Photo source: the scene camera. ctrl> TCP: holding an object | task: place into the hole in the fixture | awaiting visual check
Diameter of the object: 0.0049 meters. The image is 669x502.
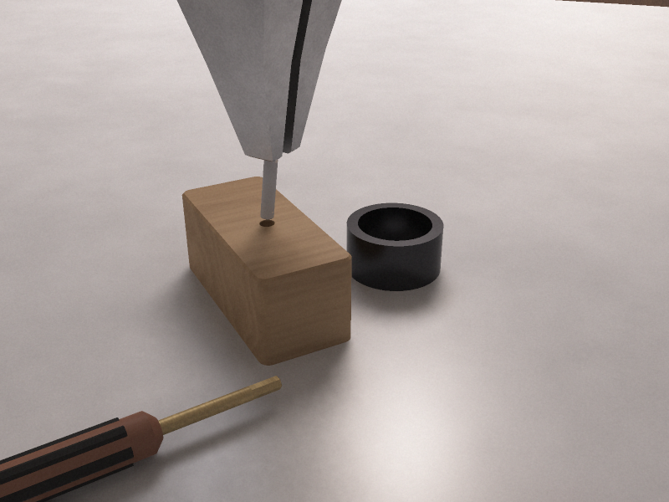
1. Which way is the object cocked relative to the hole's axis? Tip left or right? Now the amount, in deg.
6° left
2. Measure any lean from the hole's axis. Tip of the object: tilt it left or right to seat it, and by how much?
Right by 6°
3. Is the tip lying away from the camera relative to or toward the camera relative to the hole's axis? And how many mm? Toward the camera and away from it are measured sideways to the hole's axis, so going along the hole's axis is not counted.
0.6 mm toward
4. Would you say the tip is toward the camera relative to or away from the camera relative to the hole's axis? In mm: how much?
0.6 mm toward
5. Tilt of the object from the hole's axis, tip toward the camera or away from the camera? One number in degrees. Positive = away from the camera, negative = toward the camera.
-6
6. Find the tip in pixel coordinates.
(267, 217)
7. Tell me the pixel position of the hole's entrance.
(267, 223)
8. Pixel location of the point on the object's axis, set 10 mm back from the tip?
(268, 191)
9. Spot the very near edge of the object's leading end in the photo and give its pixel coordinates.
(267, 219)
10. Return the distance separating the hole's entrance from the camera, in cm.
28.3 cm
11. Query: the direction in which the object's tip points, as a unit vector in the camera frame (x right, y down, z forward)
[-0.10, 0.92, 0.38]
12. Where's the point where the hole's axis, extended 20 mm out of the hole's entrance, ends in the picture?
(264, 172)
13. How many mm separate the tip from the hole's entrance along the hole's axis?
2.6 mm
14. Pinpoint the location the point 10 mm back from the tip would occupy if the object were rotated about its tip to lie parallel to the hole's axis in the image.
(265, 192)
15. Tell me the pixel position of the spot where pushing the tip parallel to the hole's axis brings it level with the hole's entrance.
(267, 223)
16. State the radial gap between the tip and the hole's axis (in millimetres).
0.6
